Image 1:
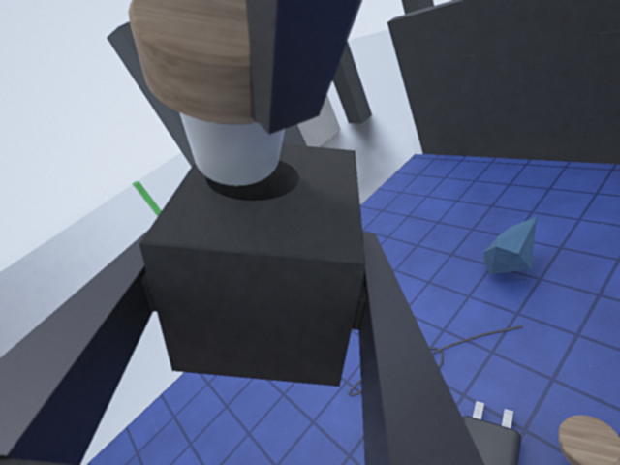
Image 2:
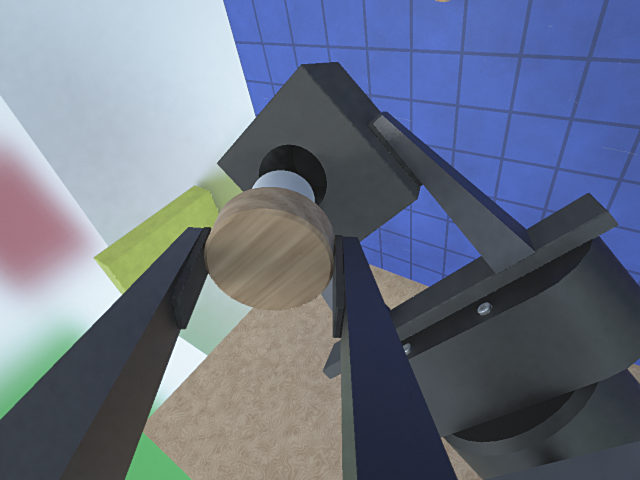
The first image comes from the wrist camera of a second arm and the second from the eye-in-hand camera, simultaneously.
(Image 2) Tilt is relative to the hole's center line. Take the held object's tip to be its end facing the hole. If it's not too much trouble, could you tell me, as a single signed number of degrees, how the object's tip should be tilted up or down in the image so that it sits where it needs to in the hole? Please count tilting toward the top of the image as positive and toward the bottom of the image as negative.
-10°
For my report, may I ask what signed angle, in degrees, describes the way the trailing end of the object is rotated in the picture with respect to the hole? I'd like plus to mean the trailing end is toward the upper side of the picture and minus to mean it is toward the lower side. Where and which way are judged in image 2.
-10°
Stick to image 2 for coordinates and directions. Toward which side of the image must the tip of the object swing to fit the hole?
Right
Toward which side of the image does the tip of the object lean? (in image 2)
Left
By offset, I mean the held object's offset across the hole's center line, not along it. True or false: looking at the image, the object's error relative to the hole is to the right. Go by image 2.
False
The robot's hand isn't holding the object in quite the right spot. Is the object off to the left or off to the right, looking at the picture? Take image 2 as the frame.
It's off to the left.
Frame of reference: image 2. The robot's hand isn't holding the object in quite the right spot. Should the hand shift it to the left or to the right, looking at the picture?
It should shift it to the right.
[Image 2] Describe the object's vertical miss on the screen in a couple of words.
Too far down
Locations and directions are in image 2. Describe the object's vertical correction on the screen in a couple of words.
Move it up
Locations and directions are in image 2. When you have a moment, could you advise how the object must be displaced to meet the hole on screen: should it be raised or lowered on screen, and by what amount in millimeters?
Raised, 4 mm
